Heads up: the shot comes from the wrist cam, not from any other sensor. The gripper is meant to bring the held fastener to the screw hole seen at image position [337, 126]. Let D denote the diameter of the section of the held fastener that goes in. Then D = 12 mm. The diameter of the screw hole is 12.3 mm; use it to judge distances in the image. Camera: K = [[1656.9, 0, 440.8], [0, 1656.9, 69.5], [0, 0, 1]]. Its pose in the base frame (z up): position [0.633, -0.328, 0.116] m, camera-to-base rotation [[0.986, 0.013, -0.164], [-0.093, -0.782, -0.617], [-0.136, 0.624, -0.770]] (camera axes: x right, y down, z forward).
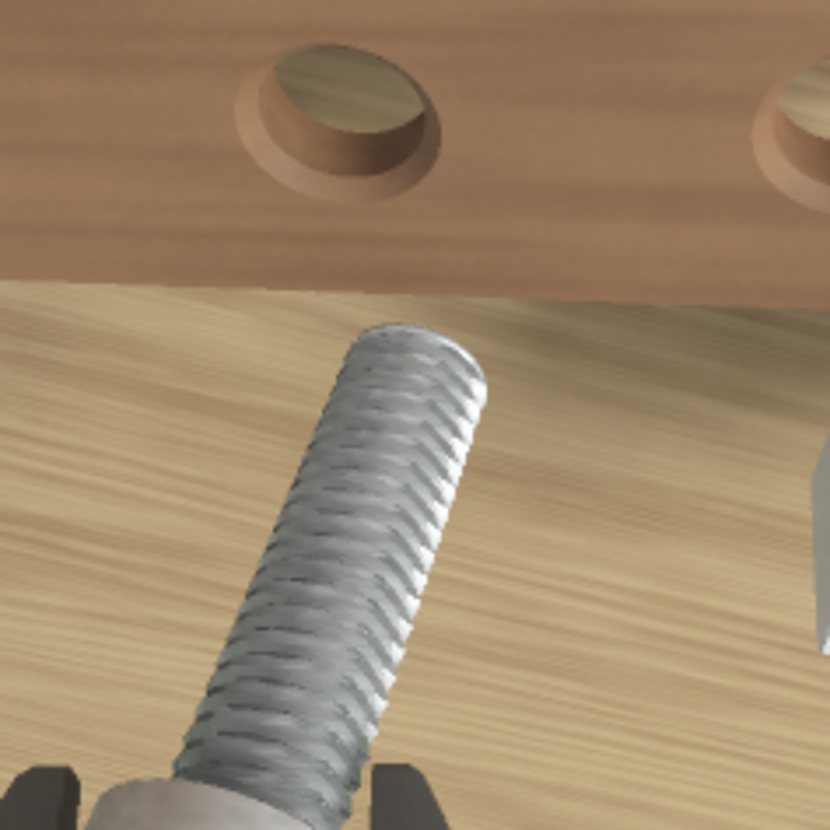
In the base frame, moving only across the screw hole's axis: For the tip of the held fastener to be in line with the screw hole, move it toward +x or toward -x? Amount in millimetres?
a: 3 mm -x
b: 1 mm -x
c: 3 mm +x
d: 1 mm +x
a
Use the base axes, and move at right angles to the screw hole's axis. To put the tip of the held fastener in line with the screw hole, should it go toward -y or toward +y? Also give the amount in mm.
+y, 25 mm
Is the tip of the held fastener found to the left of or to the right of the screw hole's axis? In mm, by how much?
right, 10 mm
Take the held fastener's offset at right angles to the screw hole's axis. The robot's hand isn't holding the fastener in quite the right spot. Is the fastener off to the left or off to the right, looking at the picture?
It's off to the right.
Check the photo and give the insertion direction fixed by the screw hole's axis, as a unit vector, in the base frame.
[0.00, 0.00, -1.00]
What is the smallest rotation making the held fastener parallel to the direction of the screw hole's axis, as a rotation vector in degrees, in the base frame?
[1, 8, 0]
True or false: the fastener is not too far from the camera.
False
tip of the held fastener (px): [418, 371]
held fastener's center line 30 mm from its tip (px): [292, 705]
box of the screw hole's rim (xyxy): [253, 59, 422, 189]
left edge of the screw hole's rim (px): [254, 107]
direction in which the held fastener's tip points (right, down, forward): [0.27, -0.60, 0.75]
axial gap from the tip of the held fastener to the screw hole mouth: 1 mm
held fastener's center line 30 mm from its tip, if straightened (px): [351, 717]
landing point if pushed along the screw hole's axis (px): [419, 362]
